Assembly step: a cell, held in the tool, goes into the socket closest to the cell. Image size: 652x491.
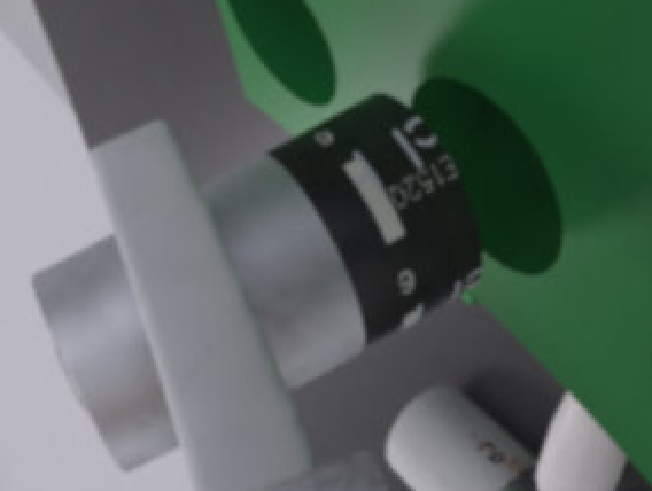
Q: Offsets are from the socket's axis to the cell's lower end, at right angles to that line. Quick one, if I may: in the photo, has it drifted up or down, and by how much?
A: Up, 4.1 mm
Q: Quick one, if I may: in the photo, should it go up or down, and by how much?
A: Down, 4.1 mm
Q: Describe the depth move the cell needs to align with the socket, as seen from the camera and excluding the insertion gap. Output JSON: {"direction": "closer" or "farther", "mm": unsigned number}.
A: {"direction": "closer", "mm": 3.1}
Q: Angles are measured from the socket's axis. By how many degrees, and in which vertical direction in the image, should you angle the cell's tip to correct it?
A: 7° up
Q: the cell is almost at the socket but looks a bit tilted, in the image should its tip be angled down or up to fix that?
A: its tip should be angled up.
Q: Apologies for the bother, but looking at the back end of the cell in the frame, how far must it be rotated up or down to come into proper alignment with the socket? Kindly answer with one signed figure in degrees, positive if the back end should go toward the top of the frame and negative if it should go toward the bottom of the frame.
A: -7°
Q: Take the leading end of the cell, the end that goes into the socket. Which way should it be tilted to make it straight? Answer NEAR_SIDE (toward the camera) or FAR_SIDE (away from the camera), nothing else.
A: FAR_SIDE
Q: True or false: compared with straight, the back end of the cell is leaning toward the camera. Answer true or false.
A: false
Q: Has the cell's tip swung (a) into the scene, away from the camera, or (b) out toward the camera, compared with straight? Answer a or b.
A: b
